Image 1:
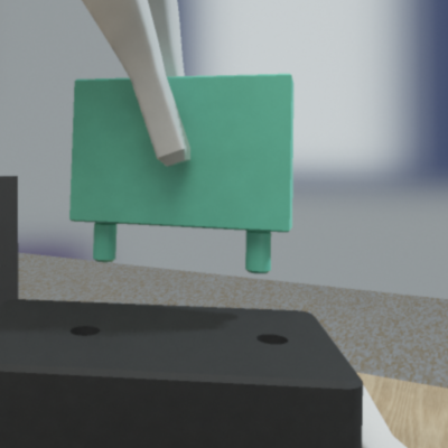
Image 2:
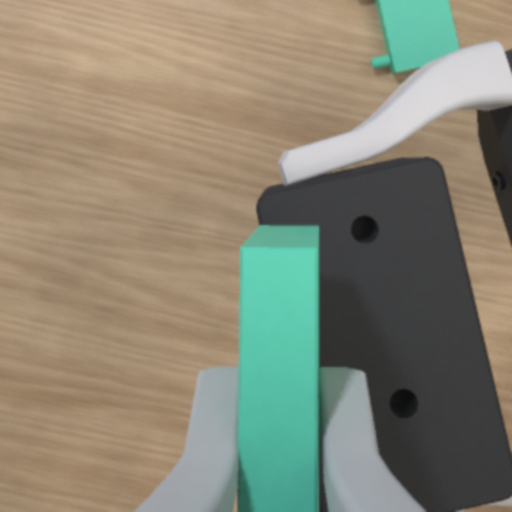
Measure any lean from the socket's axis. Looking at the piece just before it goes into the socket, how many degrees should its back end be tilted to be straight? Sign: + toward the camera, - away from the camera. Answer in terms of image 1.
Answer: +3.2°

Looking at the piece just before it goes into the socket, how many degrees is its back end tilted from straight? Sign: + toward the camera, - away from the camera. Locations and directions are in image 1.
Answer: -3.2°

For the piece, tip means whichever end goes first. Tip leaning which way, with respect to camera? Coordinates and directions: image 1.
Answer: Toward the camera.

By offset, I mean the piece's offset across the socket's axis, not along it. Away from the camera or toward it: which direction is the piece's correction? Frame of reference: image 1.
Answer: Toward the camera.

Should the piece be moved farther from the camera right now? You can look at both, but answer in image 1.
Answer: No
